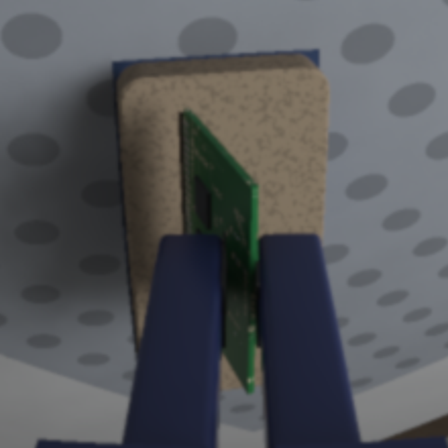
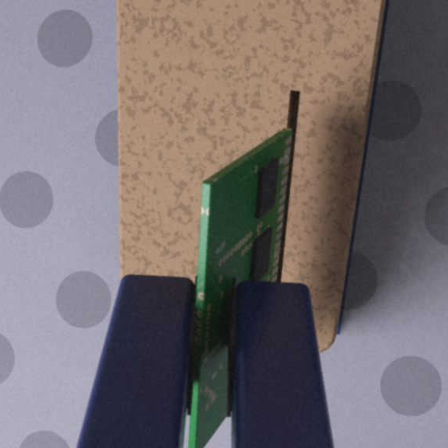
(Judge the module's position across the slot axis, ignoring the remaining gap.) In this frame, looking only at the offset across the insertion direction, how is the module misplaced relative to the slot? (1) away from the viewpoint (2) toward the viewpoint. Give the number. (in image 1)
2
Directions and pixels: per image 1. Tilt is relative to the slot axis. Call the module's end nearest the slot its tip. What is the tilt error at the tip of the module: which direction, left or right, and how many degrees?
Left, 10.8°
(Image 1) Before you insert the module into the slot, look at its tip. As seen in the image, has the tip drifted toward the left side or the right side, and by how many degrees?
The left side, 10.8 degrees
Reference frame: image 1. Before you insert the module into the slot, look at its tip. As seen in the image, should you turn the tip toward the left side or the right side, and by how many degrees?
The right side, 10.8 degrees
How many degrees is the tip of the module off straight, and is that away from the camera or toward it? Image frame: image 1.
4.4°, toward the camera
